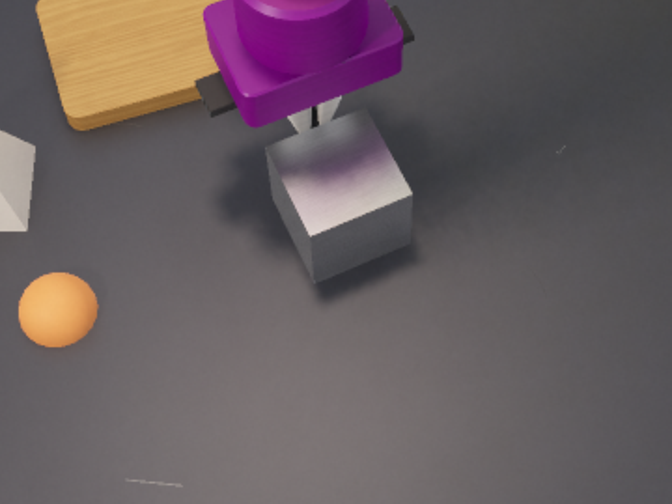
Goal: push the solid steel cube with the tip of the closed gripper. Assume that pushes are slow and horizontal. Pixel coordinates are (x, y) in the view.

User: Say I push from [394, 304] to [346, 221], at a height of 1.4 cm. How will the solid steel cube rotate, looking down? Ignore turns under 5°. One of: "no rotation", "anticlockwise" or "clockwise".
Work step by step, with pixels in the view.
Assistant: In the view, it goes mostly up.
The center of mass is at [339, 196]. Projected to the push's height, it's at [340, 209].
The push's line passes through the center of mass.
Pushing up, through the center of mass, slides it with almost no turn.
Answer: no rotation
